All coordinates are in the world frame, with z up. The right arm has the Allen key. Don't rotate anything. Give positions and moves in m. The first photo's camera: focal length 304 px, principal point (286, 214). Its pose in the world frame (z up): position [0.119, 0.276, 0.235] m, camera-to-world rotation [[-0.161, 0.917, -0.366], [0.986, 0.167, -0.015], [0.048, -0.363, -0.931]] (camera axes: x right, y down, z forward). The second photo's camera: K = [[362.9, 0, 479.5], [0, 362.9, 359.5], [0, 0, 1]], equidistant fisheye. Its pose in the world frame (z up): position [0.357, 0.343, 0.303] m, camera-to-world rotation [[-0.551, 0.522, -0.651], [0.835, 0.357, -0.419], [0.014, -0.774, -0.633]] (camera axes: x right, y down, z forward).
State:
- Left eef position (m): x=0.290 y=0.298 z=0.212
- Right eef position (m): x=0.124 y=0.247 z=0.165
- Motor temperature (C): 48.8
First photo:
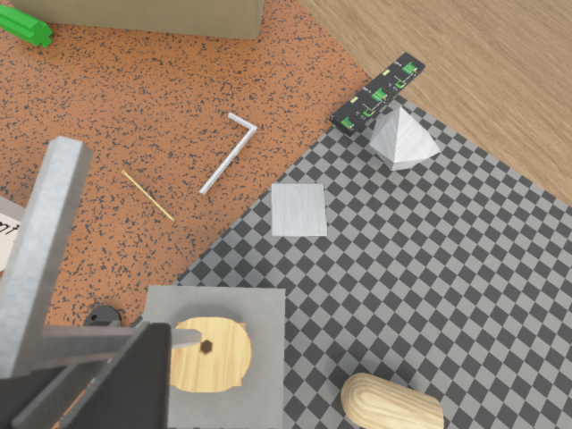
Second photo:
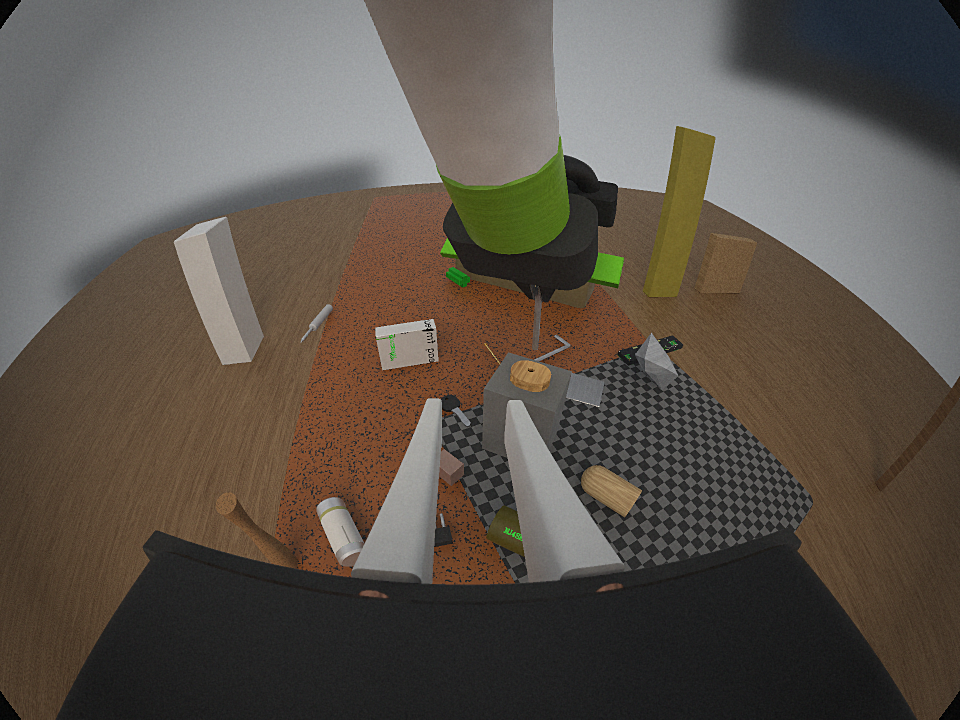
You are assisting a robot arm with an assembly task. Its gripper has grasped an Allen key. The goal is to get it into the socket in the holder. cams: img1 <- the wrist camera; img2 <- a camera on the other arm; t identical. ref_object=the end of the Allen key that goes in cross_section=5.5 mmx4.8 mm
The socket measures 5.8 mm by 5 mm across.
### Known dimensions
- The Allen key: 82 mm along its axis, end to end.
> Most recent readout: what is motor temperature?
48.8 C
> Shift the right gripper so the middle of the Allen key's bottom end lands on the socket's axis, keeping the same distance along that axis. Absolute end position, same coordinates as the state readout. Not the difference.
x=0.128 y=0.248 z=0.165
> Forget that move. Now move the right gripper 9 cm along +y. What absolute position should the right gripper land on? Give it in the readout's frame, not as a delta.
x=0.124 y=0.337 z=0.165
